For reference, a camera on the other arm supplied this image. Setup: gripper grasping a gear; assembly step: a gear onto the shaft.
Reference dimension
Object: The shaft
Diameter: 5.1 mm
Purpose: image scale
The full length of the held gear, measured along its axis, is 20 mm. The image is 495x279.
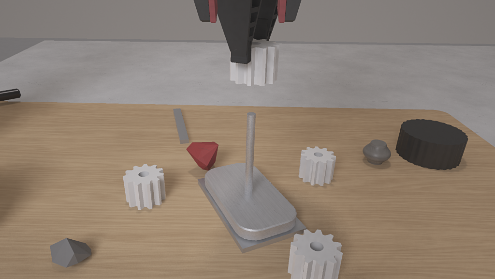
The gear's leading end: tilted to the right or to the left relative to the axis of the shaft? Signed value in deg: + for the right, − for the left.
0
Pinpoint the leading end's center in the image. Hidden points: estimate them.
x=253, y=78
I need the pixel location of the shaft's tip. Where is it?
x=251, y=113
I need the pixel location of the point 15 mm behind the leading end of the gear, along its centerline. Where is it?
x=254, y=51
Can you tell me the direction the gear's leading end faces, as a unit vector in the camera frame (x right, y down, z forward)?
[-0.03, 0.90, 0.44]
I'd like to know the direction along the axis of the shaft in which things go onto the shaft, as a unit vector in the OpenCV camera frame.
[-0.03, 0.89, 0.45]
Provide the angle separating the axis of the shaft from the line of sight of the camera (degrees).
68 degrees
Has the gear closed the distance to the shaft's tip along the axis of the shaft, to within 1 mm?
No
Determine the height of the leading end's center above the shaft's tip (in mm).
21.2 mm
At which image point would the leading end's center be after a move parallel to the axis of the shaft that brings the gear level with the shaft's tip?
x=251, y=114
